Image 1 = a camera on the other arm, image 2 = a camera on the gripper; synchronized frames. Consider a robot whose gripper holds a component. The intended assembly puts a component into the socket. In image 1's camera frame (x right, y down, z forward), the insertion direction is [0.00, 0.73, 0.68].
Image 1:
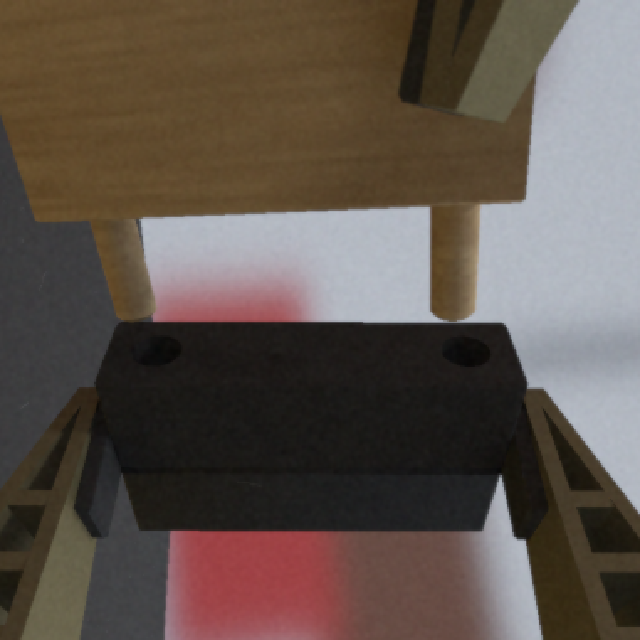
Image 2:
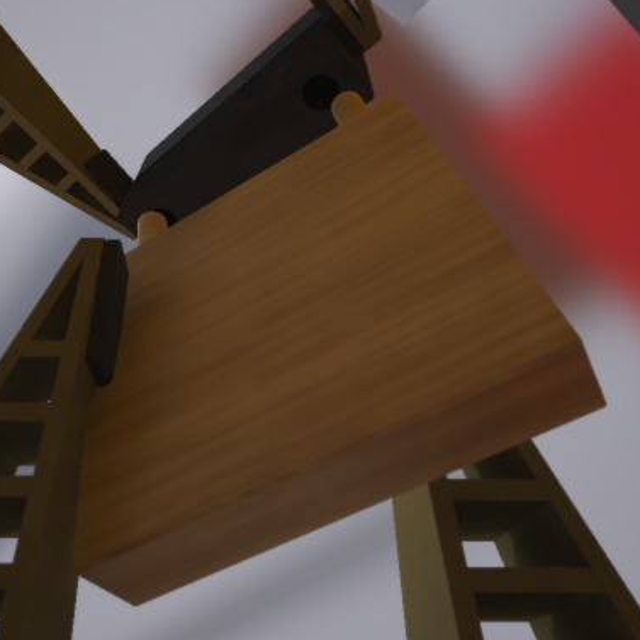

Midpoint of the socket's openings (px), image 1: [311, 350]
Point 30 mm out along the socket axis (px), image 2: [216, 254]
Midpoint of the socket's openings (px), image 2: [235, 162]

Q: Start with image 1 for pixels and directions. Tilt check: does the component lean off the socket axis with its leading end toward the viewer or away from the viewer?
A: Toward

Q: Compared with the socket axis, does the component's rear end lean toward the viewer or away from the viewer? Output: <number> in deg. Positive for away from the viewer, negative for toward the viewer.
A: 10

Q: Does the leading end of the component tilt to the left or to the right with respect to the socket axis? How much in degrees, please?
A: Right, 5 degrees
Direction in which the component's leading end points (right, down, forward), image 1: [0.10, 0.84, 0.54]
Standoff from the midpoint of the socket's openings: 5.5 mm
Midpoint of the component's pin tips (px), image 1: [286, 314]
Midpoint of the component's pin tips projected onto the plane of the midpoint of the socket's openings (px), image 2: [247, 152]
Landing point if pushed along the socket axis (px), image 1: [287, 351]
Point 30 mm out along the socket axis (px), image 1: [311, 93]
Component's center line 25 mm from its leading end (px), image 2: [266, 254]

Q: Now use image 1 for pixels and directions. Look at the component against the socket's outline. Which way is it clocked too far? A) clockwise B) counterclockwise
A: A
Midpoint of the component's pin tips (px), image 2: [244, 165]

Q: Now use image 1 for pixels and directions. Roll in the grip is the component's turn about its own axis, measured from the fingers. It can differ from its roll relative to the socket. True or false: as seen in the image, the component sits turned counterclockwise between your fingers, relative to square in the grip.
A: True

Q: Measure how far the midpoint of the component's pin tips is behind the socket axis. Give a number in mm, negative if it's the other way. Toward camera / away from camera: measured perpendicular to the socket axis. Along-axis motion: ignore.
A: 0.0
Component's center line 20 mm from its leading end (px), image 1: [263, 134]

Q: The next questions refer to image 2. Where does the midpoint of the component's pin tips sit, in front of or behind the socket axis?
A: In front

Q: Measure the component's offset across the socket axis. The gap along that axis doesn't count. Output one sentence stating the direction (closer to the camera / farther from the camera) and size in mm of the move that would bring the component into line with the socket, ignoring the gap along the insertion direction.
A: Move it 2.4 mm farther from the camera.

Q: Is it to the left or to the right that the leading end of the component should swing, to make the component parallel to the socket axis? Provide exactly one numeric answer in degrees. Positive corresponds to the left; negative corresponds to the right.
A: -12

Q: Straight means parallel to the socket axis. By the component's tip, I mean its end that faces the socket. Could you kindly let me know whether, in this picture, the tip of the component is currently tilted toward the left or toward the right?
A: The tip is tilted toward the left.
